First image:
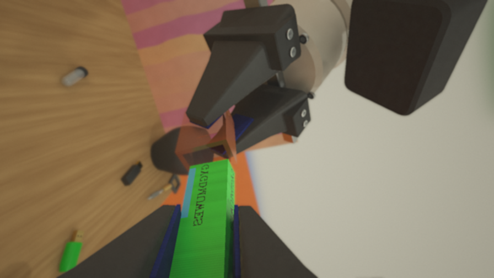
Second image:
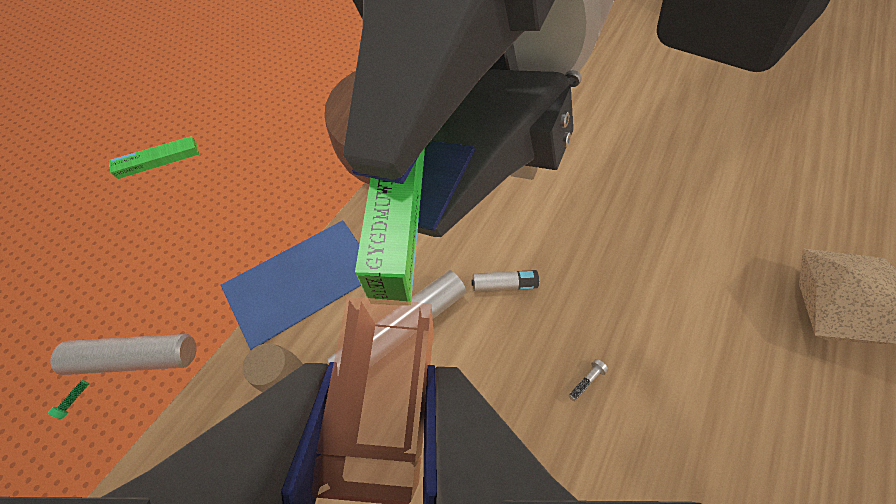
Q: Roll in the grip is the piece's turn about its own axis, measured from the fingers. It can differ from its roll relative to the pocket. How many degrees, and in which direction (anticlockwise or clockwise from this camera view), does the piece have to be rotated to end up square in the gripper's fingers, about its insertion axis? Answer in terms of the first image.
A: 19°, clockwise

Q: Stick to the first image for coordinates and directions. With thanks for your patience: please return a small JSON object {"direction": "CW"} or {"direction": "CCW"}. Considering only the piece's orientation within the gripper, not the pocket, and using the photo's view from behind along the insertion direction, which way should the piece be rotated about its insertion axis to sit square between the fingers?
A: {"direction": "CW"}

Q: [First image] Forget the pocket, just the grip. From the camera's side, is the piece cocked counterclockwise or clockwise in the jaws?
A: counterclockwise

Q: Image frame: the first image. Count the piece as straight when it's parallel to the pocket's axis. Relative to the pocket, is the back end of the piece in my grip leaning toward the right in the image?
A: No

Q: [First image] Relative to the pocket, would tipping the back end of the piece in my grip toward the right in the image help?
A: Yes

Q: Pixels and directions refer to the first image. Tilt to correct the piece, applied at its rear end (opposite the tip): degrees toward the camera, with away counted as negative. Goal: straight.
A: 4°

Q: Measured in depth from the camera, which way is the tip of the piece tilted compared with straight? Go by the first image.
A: Toward the camera

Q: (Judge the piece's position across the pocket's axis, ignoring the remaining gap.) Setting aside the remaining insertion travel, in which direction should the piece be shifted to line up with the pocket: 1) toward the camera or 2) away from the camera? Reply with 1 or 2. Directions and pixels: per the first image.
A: 1

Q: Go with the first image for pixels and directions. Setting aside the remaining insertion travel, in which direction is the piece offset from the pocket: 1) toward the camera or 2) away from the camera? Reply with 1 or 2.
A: 2

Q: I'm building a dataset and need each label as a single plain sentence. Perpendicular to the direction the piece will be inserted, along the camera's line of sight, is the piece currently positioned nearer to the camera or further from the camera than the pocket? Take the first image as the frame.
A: It is positioned further from the camera.

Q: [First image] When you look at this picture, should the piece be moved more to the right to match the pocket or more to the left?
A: left

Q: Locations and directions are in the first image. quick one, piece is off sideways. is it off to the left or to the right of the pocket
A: to the right

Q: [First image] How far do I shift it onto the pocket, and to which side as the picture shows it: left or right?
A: 2.6 mm to the left
